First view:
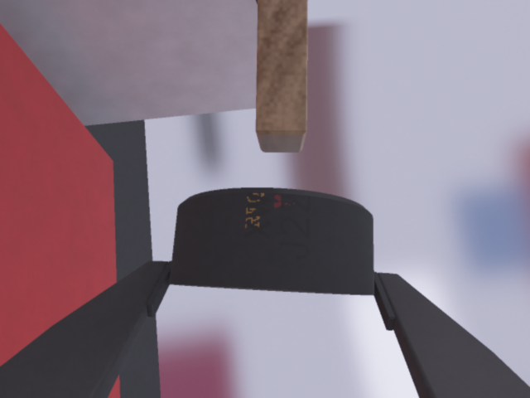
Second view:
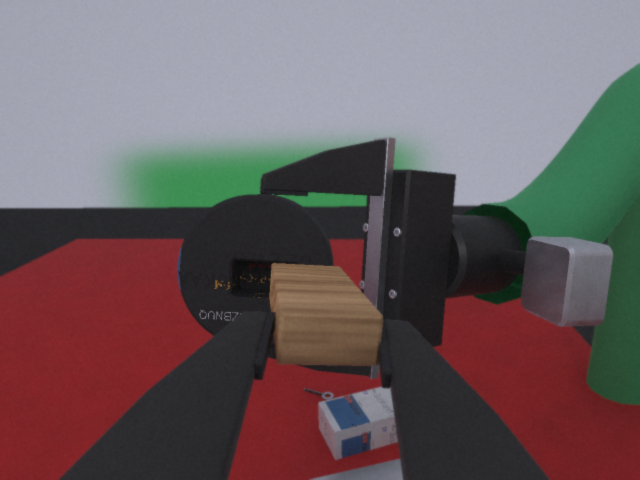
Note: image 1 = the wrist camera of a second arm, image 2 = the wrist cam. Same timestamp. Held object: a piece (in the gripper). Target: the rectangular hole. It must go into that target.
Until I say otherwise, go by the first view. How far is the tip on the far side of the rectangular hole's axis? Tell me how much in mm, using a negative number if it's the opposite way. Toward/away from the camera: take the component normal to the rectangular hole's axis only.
-18
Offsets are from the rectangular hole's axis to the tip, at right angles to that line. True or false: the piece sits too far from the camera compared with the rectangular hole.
False
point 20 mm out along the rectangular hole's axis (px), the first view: [269, 154]
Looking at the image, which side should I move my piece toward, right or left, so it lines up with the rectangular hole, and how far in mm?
Left, 4 mm
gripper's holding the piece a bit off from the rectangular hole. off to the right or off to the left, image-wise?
to the right
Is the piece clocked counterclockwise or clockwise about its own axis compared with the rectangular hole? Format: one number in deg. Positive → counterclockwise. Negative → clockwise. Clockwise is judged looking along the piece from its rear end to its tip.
-1
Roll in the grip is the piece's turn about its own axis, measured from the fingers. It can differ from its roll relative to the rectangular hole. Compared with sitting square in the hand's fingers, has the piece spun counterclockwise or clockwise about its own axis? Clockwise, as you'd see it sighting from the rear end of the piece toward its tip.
clockwise
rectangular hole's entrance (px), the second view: [264, 280]
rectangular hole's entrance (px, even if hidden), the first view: [267, 208]
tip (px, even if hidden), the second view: [304, 282]
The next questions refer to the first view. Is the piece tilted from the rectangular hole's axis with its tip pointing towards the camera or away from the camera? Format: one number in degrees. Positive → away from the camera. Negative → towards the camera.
10
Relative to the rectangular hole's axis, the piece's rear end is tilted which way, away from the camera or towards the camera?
towards
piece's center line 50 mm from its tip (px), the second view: [323, 324]
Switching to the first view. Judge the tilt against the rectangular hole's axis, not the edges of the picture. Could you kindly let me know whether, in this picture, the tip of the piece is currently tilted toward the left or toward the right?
The tip is tilted toward the right.
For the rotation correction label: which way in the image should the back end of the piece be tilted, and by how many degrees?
Right, 2°
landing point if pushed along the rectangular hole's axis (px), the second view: [307, 274]
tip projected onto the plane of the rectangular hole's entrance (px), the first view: [278, 196]
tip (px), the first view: [281, 144]
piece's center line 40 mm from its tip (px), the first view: [282, 19]
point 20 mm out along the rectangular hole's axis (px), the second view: [256, 290]
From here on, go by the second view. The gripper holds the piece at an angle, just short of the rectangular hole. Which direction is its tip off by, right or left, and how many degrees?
Left, 10 degrees
